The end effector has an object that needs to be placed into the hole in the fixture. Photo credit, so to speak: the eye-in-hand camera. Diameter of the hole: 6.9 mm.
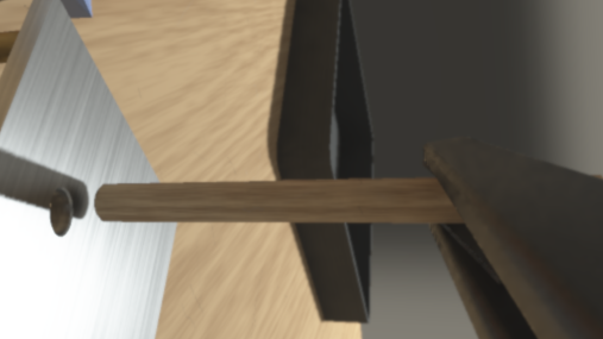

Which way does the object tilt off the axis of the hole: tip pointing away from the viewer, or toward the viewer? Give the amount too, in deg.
0°

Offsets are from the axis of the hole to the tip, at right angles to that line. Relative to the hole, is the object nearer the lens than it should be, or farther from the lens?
Farther

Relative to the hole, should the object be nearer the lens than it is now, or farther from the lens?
Nearer

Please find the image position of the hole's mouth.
[61, 212]

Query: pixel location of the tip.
[99, 202]

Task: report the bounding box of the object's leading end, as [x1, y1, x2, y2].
[93, 189, 105, 216]

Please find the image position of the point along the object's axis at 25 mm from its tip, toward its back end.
[251, 201]

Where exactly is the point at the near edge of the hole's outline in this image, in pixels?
[50, 212]

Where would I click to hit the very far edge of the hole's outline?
[72, 211]

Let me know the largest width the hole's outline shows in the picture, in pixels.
46

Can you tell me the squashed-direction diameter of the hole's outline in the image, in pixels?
22

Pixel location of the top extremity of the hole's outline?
[61, 189]

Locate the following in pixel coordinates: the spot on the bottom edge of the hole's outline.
[61, 235]

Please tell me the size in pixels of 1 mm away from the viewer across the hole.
3.2

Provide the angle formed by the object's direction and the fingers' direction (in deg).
67

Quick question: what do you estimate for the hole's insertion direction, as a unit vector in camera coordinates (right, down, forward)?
[-0.93, 0.07, 0.36]

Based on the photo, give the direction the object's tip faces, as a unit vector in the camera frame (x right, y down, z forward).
[-0.93, 0.07, 0.36]

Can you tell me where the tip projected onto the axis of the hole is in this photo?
[73, 212]

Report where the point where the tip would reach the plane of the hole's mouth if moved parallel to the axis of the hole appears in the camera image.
[88, 202]

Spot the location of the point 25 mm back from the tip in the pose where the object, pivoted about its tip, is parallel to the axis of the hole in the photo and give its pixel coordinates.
[251, 201]
